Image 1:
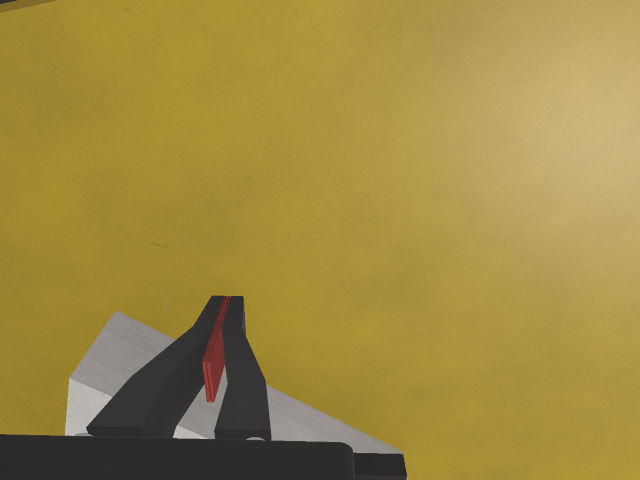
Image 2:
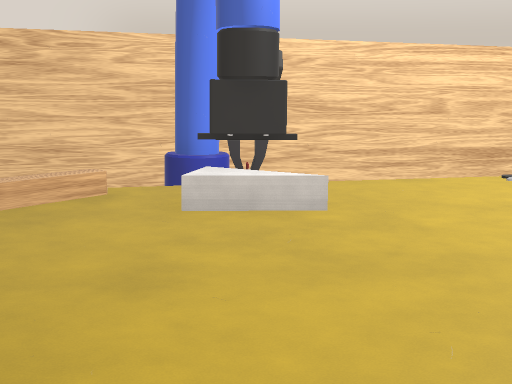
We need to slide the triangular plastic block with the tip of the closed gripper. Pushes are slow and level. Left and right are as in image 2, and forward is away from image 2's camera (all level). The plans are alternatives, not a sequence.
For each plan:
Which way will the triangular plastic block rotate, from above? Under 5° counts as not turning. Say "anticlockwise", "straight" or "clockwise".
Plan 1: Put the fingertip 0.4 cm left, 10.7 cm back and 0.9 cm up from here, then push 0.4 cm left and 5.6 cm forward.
straight
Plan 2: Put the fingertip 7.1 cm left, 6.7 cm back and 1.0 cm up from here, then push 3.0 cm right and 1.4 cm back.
anticlockwise
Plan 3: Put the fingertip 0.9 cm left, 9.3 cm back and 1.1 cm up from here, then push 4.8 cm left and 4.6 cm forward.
clockwise
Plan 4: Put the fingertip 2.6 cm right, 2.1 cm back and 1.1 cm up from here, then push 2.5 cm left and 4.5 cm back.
clockwise
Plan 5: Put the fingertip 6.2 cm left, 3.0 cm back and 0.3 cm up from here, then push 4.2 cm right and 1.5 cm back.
straight
